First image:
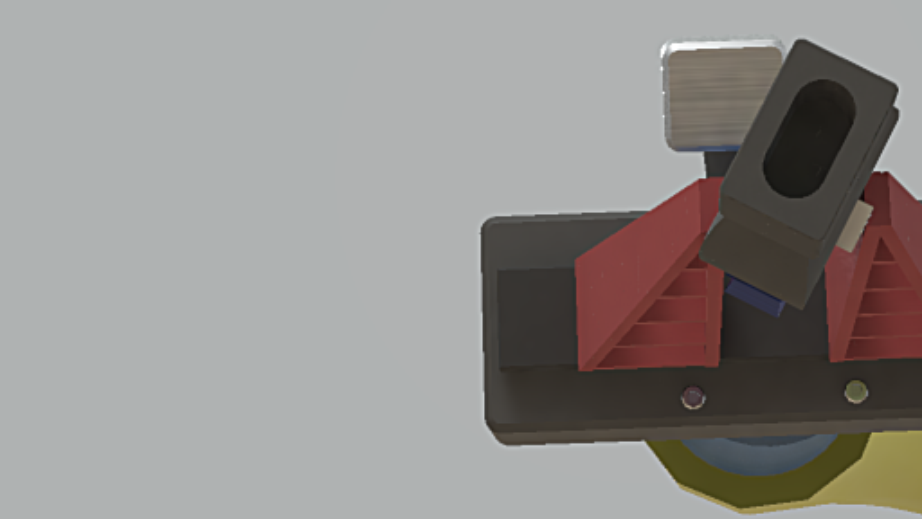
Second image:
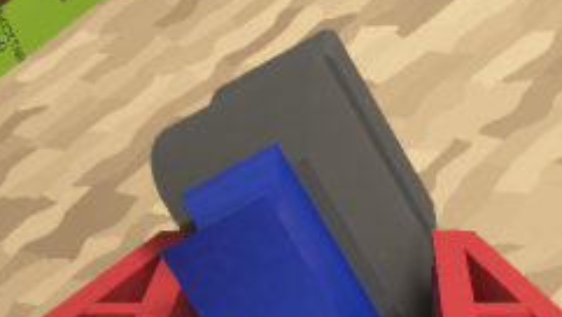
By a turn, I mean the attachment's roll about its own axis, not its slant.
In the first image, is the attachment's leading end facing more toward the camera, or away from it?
toward
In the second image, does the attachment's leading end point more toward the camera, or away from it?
away
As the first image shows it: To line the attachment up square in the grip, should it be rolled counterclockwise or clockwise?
counterclockwise
